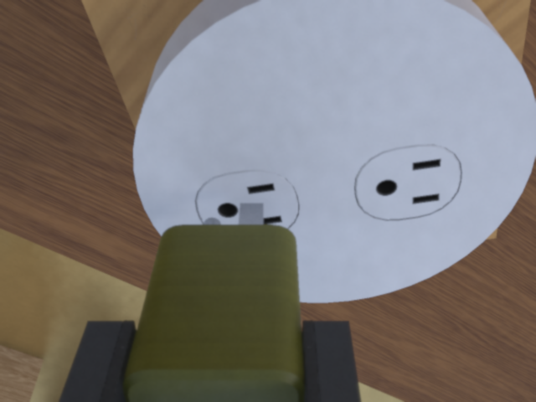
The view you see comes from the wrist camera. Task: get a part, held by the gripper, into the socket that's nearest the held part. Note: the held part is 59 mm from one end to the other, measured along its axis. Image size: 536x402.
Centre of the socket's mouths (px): (247, 207)
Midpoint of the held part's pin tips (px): (233, 223)
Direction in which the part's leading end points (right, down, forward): [0.00, -0.58, 0.81]

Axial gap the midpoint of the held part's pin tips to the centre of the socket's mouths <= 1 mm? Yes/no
No
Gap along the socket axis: 7.8 mm
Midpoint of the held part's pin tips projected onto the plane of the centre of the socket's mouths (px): (234, 204)

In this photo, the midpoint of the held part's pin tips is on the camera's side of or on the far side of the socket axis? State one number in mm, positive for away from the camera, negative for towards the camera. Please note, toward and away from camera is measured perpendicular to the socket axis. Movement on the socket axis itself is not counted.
-1.2

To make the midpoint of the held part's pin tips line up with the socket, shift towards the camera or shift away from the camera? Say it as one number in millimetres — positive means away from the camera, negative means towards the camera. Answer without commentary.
1.2

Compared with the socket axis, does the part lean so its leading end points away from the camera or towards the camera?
Away

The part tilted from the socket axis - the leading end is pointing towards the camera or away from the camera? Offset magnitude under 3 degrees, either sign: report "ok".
Away

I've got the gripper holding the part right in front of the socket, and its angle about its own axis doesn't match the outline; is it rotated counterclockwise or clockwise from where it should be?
It's rotated 10° clockwise from where it should be.
